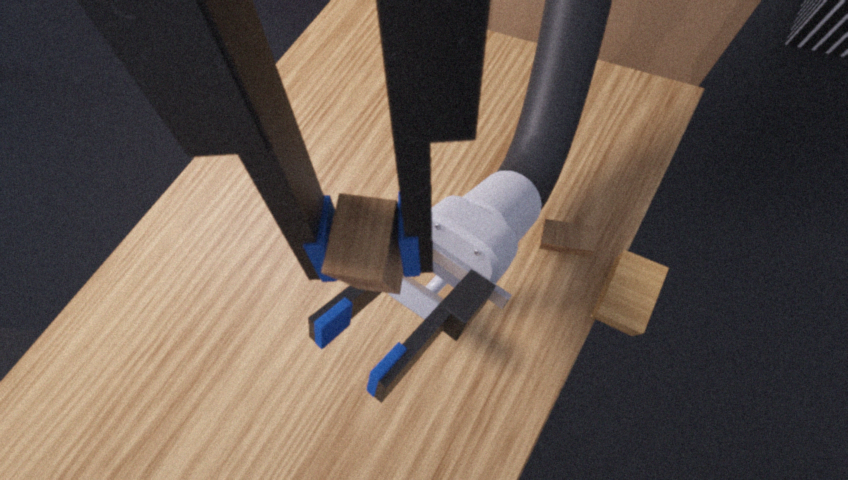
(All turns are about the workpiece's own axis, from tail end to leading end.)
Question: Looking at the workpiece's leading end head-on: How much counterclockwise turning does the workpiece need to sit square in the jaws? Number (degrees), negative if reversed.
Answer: -12
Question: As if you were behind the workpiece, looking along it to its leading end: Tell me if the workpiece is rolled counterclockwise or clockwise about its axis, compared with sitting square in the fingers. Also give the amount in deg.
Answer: 12° clockwise
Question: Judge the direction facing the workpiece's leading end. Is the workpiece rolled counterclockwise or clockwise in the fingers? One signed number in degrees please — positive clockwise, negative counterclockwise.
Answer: -12
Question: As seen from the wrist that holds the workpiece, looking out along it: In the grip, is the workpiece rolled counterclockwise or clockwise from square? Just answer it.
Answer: Clockwise
